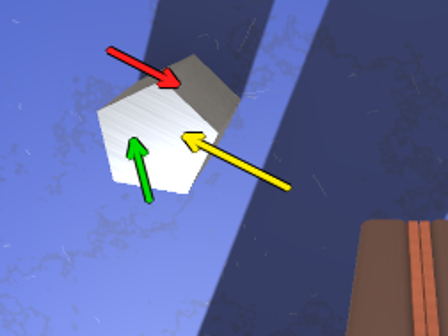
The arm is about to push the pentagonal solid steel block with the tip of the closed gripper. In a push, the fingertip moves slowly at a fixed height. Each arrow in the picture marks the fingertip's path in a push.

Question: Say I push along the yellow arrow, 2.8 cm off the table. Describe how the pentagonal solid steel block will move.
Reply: It slides along with almost no turn.
